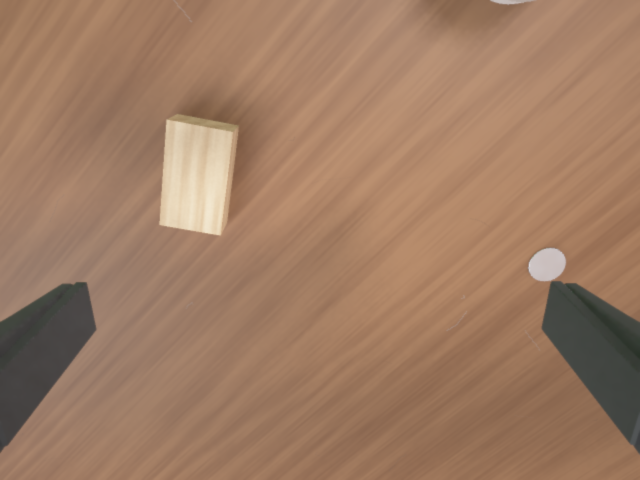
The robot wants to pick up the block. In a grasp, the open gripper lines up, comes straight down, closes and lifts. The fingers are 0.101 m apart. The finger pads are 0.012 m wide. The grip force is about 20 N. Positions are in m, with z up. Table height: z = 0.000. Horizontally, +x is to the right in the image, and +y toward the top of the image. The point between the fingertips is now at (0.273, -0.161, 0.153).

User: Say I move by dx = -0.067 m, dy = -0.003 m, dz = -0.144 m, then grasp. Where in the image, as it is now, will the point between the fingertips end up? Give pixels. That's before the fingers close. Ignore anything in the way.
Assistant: (184, 166)

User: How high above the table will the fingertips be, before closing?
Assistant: 0.010 m

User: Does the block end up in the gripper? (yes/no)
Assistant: yes

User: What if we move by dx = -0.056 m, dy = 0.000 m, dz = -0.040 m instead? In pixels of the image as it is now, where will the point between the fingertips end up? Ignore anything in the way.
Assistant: (131, 238)

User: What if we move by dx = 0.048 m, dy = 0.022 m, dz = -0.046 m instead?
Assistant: (482, 160)

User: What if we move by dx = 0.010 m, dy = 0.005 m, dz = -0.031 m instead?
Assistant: (354, 232)

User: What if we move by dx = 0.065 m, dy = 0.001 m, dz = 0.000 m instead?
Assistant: (609, 302)

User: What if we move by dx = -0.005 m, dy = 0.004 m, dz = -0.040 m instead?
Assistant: (302, 226)

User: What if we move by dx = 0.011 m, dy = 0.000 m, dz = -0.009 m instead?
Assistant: (366, 285)

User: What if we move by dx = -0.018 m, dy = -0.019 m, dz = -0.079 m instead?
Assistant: (271, 246)

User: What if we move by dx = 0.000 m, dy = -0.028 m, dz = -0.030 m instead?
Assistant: (319, 335)
